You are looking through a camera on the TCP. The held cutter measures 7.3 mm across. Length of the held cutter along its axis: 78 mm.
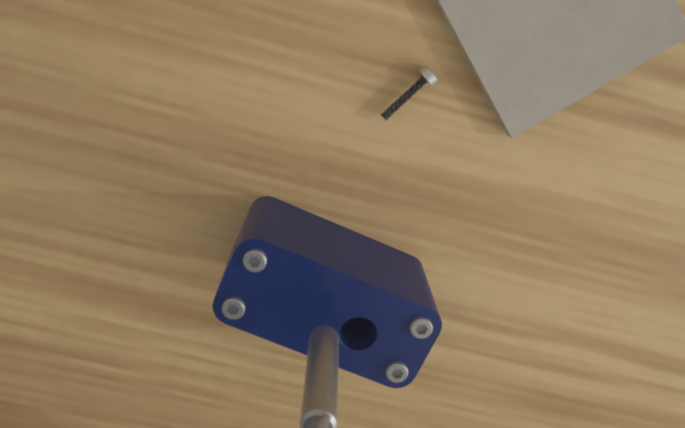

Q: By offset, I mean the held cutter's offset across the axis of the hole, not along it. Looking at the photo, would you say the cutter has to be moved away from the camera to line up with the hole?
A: Yes
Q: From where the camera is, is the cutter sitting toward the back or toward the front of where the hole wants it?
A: front
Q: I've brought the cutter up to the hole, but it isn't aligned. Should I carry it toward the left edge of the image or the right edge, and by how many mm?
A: The right edge, 8.6 mm
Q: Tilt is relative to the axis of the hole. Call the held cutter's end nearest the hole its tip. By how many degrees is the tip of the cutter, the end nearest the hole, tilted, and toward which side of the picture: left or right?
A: 2° to the right
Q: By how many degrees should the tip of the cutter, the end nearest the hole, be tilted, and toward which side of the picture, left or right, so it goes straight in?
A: 2° to the left
